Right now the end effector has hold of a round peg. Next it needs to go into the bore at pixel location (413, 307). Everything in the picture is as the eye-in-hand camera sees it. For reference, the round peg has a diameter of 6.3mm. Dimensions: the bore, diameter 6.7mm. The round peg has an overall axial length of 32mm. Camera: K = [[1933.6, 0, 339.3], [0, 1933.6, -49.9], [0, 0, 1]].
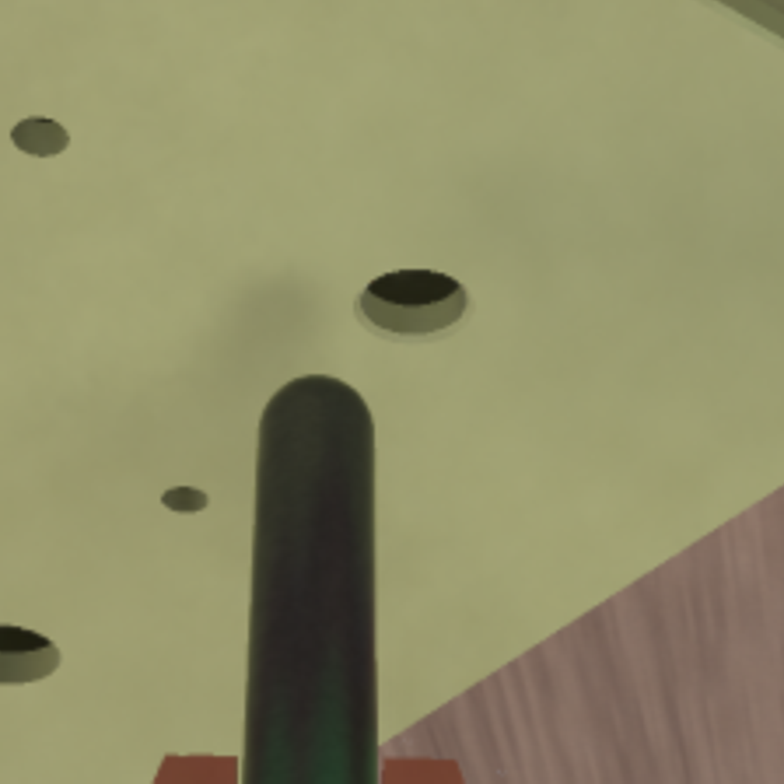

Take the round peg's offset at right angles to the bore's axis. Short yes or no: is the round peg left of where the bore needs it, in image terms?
Yes
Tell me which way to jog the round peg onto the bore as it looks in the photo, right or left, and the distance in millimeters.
Right, 6 millimeters
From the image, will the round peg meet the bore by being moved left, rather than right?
No
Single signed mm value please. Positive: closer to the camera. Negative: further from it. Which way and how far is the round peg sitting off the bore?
10
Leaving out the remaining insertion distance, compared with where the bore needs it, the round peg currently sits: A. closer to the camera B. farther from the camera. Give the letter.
A
